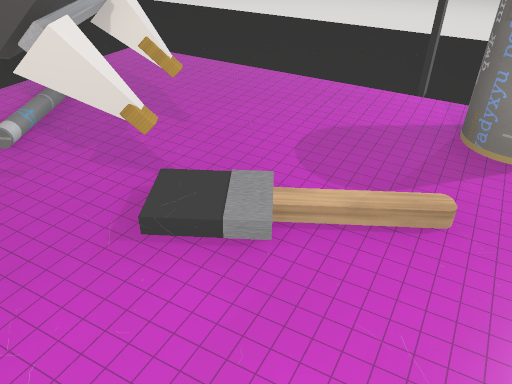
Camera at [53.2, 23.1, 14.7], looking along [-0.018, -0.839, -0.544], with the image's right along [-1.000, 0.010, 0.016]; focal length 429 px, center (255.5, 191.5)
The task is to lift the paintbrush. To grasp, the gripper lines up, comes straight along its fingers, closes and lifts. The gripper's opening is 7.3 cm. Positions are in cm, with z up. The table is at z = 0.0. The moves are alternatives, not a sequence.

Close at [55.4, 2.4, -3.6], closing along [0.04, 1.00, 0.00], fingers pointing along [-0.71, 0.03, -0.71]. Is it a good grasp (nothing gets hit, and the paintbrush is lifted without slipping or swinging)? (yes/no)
no

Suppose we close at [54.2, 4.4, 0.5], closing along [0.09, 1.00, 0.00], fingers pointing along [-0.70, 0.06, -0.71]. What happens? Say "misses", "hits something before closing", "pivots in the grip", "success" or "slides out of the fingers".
hits something before closing

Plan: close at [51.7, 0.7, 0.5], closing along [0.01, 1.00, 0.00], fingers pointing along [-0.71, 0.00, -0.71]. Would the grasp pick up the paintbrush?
No

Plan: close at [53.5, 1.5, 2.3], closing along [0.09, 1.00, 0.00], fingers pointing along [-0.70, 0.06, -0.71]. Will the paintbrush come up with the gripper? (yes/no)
no

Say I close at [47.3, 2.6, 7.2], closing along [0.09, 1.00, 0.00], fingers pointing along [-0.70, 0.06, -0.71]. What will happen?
The fingers miss it, and close on air.

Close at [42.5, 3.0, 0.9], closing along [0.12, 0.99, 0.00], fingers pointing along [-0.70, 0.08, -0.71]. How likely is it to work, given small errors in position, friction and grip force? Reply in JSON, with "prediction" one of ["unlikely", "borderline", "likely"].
{"prediction": "likely"}
